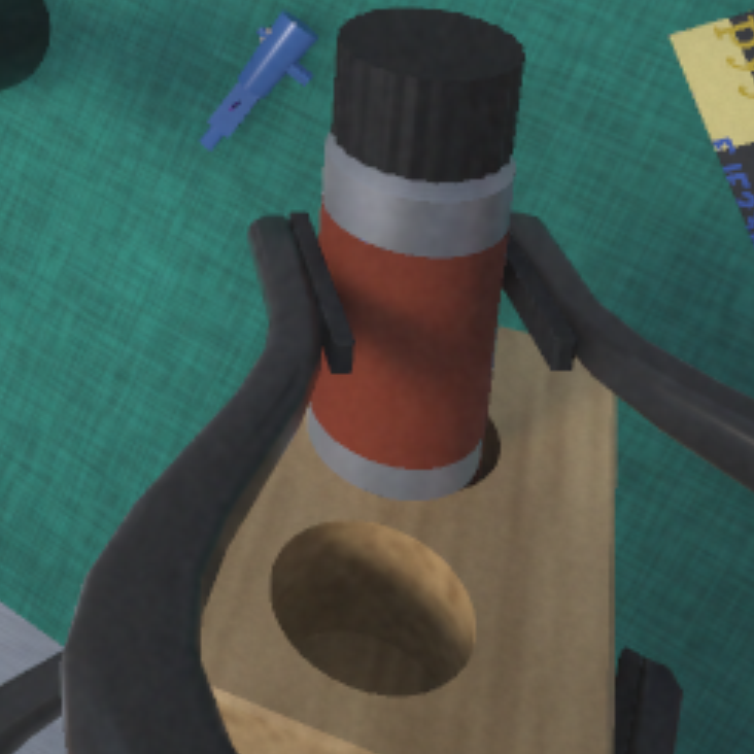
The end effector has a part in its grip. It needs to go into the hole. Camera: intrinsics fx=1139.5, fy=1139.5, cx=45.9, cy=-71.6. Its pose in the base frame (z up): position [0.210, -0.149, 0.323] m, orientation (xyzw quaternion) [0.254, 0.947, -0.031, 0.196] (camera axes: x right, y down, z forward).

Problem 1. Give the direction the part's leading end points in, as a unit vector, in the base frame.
[0.56, 0.78, -0.27]

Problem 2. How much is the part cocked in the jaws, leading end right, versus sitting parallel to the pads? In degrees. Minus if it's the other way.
0

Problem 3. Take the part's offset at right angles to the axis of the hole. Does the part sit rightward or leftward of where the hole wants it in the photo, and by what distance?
Rightward, 0.7 mm

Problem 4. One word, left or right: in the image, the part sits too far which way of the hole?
right

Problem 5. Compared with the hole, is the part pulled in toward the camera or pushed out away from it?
Pushed out

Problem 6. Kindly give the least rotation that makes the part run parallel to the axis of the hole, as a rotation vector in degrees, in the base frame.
[0, 0, 0]

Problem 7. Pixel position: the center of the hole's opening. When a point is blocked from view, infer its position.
(370, 601)

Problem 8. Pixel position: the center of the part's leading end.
(390, 447)

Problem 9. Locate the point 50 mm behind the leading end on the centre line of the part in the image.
(424, 94)

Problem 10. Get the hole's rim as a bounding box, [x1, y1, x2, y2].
[270, 520, 476, 696]

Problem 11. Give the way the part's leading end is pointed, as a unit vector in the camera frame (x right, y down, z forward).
[0.02, 0.95, 0.32]

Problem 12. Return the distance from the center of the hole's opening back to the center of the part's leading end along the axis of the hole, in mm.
20.9 mm

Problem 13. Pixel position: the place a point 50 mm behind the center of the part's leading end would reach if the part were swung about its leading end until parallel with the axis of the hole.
(424, 94)

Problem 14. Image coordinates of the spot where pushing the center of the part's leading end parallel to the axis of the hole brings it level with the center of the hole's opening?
(378, 573)
